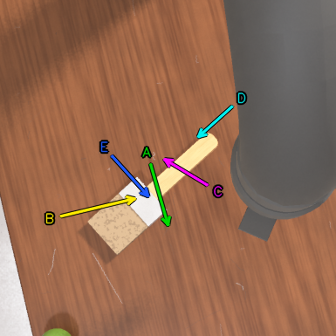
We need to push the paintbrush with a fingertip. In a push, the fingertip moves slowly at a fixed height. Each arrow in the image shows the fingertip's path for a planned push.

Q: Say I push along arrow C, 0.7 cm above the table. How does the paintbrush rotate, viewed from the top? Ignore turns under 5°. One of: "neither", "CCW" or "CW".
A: CCW

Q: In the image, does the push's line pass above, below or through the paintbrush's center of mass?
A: Above it

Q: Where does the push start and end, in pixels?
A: From (207, 184) to (165, 159)
